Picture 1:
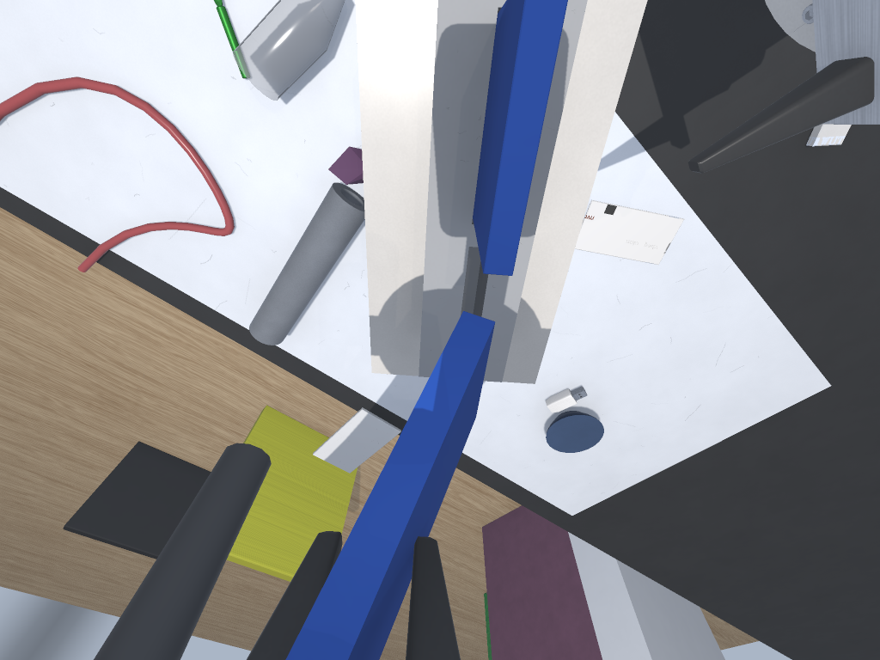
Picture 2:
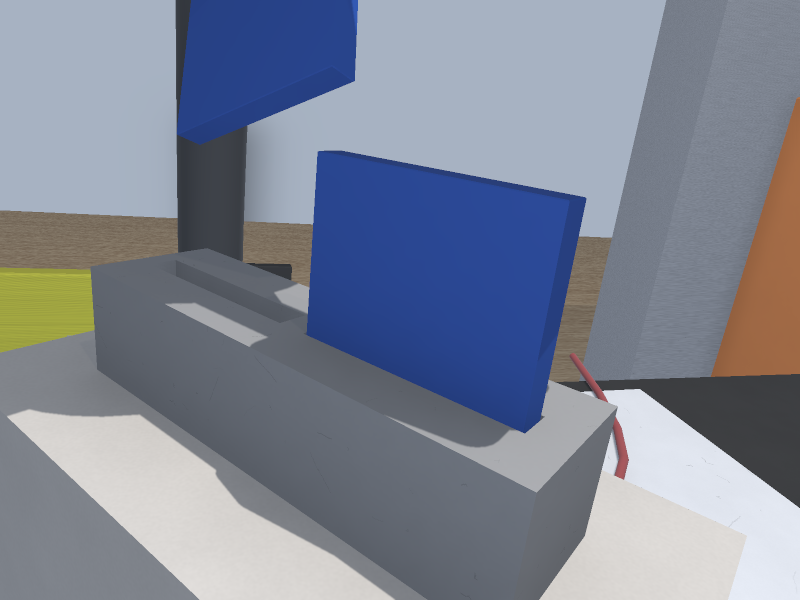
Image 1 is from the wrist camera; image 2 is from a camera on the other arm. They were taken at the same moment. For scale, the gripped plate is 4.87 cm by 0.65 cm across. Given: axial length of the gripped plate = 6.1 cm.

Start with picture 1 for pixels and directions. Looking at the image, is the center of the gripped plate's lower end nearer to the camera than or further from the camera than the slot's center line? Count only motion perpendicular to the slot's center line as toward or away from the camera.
Nearer
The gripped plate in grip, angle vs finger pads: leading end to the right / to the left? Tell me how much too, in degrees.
21° right
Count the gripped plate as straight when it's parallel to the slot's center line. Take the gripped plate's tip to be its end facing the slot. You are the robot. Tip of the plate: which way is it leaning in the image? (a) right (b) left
a
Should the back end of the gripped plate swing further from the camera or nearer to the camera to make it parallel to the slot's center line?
Nearer
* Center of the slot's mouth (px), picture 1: (471, 314)
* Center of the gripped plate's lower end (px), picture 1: (471, 375)
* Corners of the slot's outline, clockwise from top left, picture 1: (469, 246), (492, 248), (473, 369), (454, 368)
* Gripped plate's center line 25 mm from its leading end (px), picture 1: (428, 473)
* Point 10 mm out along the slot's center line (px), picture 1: (472, 330)
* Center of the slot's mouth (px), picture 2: (221, 287)
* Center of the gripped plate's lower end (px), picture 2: (257, 110)
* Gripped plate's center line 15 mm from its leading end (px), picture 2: (262, 47)
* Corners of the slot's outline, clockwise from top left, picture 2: (149, 264), (175, 259), (305, 315), (279, 323)
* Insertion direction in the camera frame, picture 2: [-0.10, 0.94, 0.32]
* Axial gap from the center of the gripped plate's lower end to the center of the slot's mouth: 41.3 mm
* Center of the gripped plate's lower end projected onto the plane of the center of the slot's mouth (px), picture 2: (252, 293)
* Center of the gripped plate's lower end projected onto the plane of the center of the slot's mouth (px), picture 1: (464, 295)
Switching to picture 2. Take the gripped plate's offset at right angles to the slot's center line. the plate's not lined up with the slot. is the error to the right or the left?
to the right
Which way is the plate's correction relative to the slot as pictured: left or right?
Left
